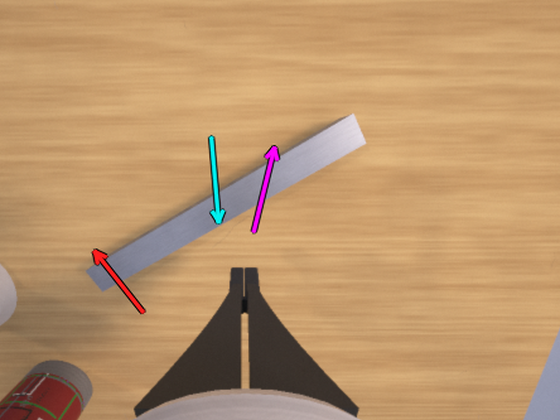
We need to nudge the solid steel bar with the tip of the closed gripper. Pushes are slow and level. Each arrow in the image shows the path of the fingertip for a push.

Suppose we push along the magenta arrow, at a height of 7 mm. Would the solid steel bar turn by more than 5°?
Yes.
